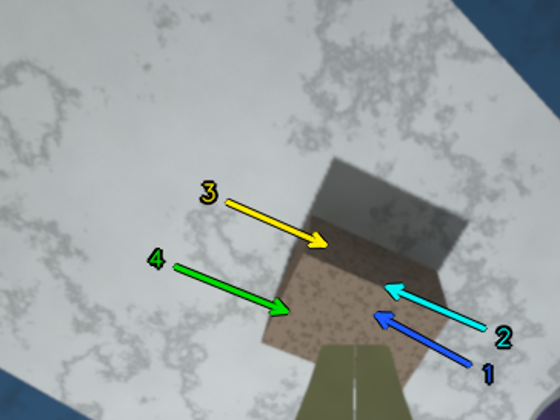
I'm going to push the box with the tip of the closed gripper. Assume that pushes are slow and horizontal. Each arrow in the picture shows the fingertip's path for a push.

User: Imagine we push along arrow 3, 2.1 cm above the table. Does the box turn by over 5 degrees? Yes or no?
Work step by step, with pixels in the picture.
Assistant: The push goes from [228, 202] to [324, 244].
In the picture, it goes mostly right.
The center of mass is at [355, 304].
The push's line passes above the center of mass.
Pushing right, above the center of mass, turns it clockwise.
Answer: Yes
